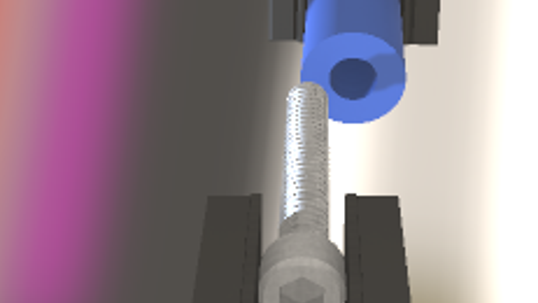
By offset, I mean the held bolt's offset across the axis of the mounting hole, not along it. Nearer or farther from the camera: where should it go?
nearer
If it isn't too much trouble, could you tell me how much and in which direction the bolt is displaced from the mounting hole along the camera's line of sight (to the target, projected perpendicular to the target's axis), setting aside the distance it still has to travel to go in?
3 mm away from the camera
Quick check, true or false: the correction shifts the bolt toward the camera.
True
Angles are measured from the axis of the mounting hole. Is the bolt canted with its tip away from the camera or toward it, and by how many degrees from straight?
Tip away from the camera, 4°
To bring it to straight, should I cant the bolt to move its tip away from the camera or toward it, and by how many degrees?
Tip toward the camera, 4°
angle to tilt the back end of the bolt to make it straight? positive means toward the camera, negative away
-4°
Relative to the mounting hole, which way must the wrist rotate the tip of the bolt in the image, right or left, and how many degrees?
Right, 2 degrees
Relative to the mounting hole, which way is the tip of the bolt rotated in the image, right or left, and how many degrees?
Left, 2 degrees
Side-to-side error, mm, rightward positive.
-9 mm
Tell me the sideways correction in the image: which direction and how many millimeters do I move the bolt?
Right, 9 mm
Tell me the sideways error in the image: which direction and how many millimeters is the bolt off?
Left, 9 mm
